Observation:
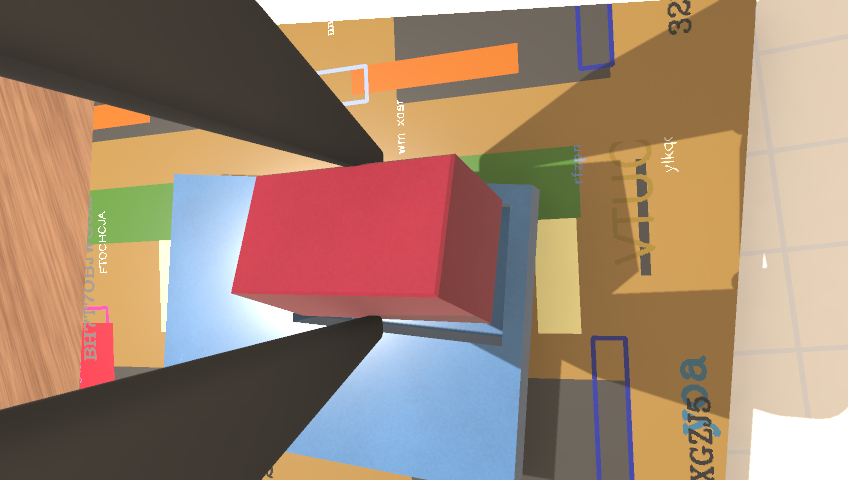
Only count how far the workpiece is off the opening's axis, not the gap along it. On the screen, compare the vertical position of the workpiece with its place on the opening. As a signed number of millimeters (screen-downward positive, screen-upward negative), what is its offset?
-1.2 mm

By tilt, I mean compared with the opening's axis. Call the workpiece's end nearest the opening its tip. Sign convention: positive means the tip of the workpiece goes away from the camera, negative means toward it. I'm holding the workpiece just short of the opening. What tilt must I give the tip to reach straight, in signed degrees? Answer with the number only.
10

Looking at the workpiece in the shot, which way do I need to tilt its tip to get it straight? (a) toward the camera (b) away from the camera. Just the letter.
b

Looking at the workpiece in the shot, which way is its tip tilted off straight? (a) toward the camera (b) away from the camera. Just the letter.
a

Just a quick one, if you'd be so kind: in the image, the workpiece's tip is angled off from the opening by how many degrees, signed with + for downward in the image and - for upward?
+18°

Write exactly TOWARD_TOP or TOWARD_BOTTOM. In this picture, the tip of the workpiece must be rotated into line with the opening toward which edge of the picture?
TOWARD_TOP

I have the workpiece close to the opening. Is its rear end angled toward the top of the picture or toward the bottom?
Top

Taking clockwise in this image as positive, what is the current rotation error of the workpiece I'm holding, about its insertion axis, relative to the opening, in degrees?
-3°

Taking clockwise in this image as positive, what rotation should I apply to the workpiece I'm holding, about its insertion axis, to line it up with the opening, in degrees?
+3°

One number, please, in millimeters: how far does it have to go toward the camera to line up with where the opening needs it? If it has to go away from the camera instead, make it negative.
-5.7 mm
